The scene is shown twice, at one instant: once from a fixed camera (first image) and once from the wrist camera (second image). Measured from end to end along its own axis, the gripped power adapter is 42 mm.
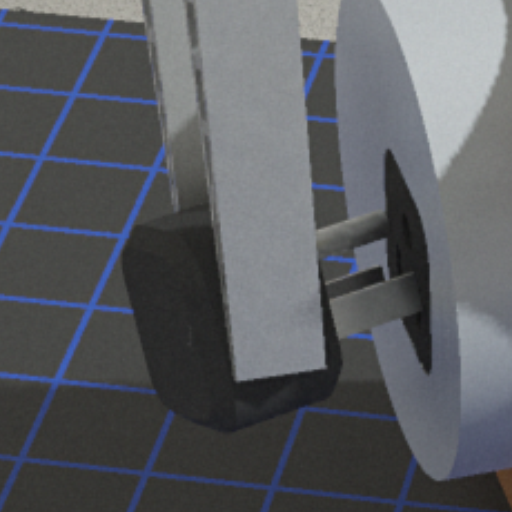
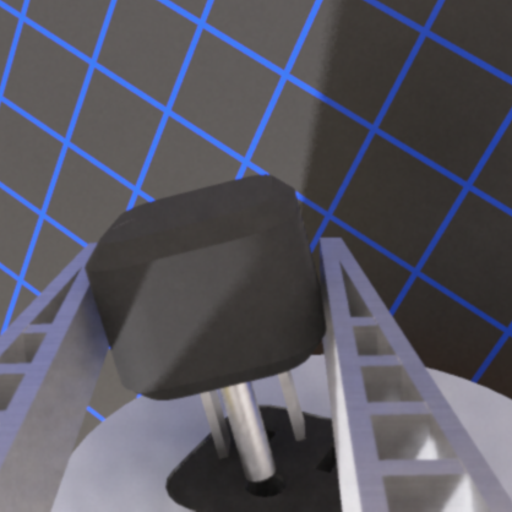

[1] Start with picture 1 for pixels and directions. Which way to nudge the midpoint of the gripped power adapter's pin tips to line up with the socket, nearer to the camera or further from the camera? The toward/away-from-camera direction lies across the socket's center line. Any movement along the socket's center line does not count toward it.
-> Further
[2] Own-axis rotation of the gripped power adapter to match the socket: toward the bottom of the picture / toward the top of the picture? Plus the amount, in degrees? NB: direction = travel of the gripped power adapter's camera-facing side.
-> Down, 26°
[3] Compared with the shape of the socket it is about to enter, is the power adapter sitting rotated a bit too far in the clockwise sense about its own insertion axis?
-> No
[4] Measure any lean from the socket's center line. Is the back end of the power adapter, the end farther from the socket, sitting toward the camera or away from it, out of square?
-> Toward the camera
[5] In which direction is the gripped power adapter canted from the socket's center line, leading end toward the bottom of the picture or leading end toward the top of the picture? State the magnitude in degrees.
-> Up, 8°
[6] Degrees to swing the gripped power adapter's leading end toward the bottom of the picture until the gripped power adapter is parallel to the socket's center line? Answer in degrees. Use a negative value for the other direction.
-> 8
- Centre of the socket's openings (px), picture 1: [407, 262]
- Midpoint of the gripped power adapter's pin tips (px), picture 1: [394, 256]
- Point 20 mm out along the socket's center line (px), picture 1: [288, 282]
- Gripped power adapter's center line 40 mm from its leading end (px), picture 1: [175, 331]
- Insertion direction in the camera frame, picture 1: [0.96, -0.18, 0.22]
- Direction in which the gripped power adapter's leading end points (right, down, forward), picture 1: [0.85, -0.32, 0.42]
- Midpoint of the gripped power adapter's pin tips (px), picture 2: [262, 456]
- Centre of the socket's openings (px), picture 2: [281, 464]
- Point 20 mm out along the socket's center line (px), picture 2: [280, 351]
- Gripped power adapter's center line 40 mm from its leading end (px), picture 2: [193, 216]
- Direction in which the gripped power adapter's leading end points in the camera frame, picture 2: [0.25, 0.95, 0.21]
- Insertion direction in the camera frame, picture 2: [0.01, 0.95, 0.32]
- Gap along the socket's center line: 3 mm
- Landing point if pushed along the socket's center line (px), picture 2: [262, 471]
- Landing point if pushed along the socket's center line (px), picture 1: [410, 254]
